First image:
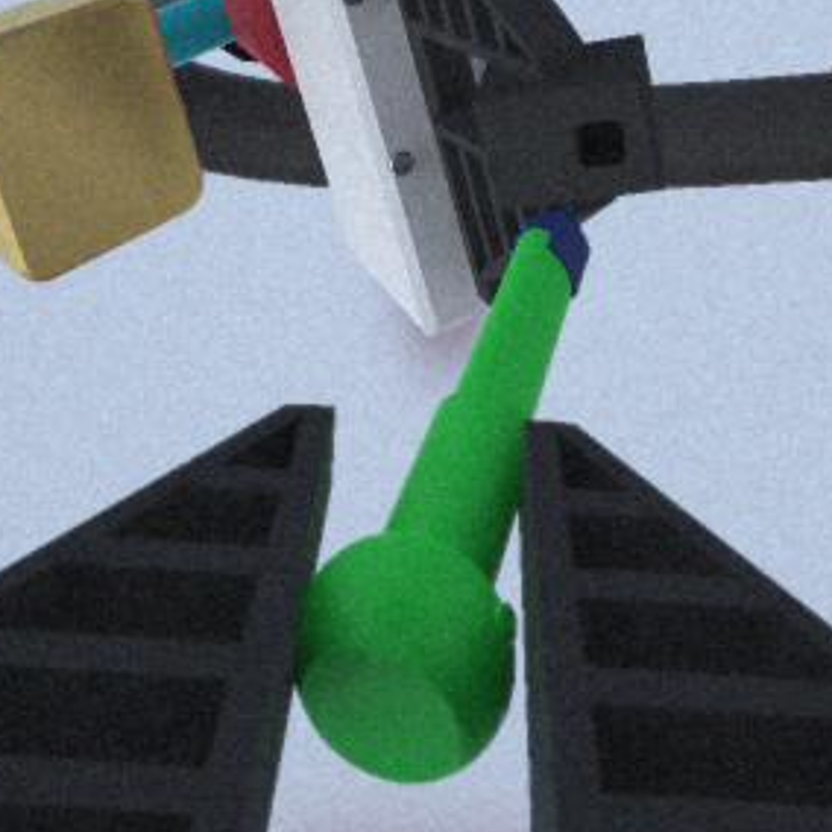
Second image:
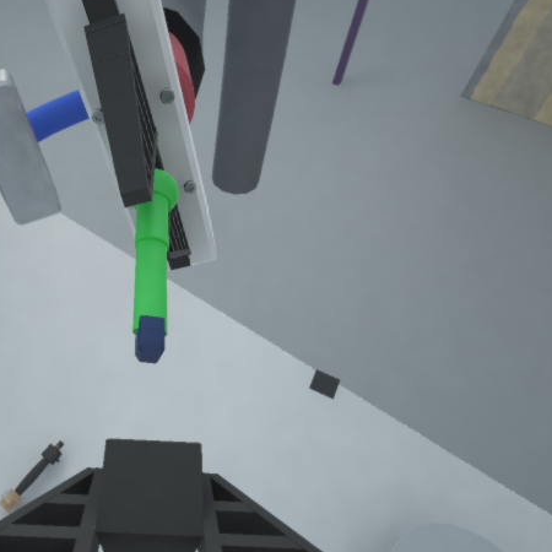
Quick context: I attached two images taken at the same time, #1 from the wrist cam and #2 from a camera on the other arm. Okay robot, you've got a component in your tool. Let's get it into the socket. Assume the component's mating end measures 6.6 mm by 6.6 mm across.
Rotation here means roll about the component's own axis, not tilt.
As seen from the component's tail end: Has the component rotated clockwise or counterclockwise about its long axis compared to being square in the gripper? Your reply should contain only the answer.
Counterclockwise
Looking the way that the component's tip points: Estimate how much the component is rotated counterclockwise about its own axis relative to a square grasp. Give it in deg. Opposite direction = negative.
30
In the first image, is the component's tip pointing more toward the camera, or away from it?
Away
